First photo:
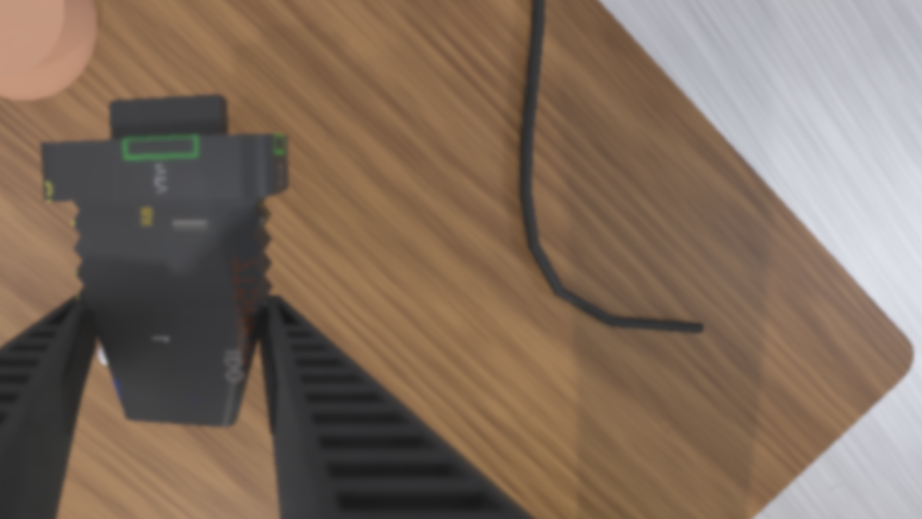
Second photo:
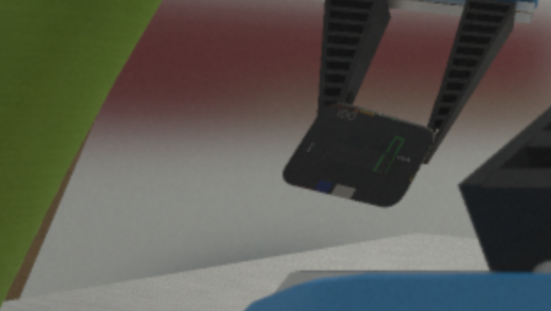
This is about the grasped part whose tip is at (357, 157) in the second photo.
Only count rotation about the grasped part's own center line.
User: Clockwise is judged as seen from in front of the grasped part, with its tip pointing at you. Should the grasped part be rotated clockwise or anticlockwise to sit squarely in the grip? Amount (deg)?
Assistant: 13.9° anticlockwise
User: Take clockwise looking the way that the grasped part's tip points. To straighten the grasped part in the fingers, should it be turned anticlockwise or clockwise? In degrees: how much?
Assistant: 13.9° clockwise
